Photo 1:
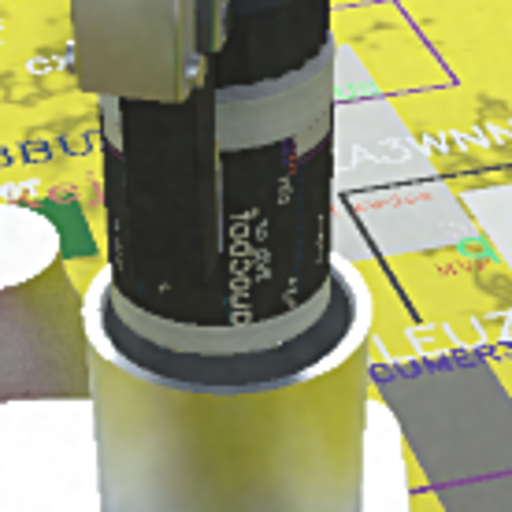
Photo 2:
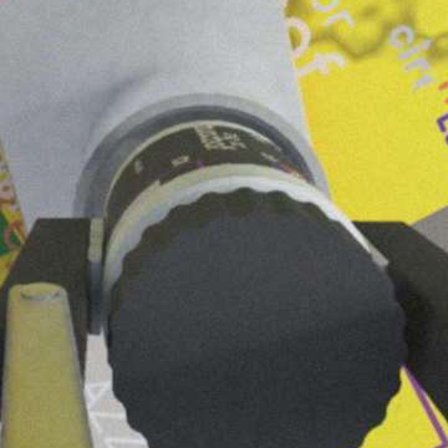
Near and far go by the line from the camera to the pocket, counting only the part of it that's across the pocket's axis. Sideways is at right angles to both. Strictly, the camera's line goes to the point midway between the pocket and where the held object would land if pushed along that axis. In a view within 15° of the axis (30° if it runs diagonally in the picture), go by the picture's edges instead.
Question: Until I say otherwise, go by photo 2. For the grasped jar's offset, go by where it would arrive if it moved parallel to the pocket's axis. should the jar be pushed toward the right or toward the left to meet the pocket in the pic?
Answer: toward the left

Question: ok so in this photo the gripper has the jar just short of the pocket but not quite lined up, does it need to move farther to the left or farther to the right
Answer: farther to the left

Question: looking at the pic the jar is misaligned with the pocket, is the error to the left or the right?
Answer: to the right

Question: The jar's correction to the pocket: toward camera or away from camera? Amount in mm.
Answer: Away from camera, 1.0 mm.

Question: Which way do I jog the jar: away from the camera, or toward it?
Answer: away
